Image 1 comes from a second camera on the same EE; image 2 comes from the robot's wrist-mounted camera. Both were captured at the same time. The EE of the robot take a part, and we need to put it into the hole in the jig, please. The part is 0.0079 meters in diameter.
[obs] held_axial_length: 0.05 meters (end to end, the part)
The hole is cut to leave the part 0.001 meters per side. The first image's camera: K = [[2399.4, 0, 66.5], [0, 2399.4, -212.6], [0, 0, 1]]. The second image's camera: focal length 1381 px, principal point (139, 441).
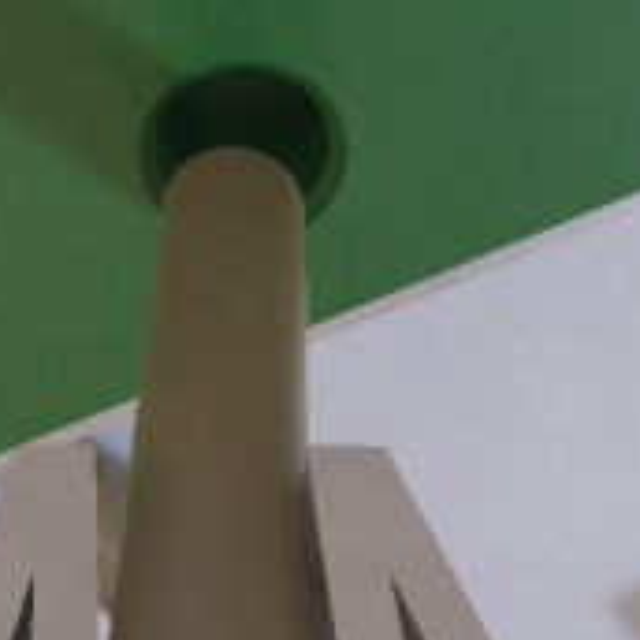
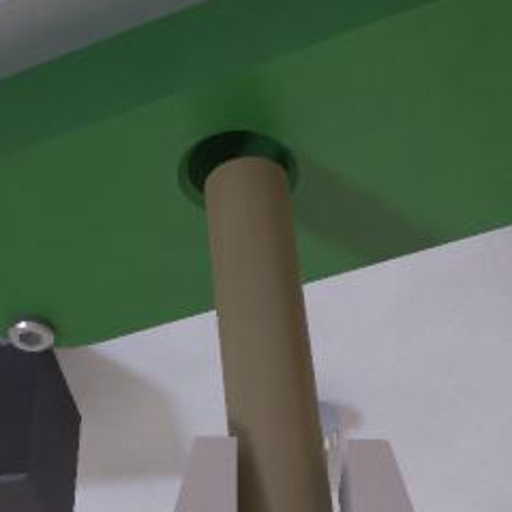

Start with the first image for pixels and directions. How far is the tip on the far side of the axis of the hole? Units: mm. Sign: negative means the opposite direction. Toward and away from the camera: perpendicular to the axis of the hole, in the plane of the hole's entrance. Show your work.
The first image: tip at (233, 210), hole at (243, 154)
The second image: tip at (246, 182), hole at (237, 175)
Let g be the gap along the axis, d the offset away from the first image's camera, and s the offset to the right in the first image
s ≈ -1.0 mm
In the first image it looks 3.0 mm out along the axis: 0.46 g + 0.89 d + 0.01 s = 3.0
In the second image it looks 0.6 mm out along the axis: 0.71 g - 0.7 d + 0.08 s = 0.6
Solving: g = 2.8 mm, d = 1.9 mm
Final answer: +1.9
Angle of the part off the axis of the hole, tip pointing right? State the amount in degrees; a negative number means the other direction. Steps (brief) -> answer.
Tip at (233, 210)
30 mm back along its center line: (217, 503)
If it were straight, that would be at (278, 549)
The difference has a component of 53.9 px left
At about 23.2 px/mm, that's 53.9 / 23.2 = 2.3 mm
Its back end leans asin(2.3 / 30) = 4° that way, so its tip points right
Final answer: +4
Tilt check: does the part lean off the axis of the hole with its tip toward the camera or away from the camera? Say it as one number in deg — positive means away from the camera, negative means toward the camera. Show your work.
If it were straight, the part would be seen about 29° from end-on
It's seen about 25° from end-on
Its back end leans 29 - 25 = 4° toward the camera, so its tip points away from the camera
Final answer: +4
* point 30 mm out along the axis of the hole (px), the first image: (290, 470)
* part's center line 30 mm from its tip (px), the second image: (278, 459)
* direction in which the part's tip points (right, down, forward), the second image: [-0.05, -0.87, 0.50]
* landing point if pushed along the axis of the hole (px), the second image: (245, 160)
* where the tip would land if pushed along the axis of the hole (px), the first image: (229, 185)
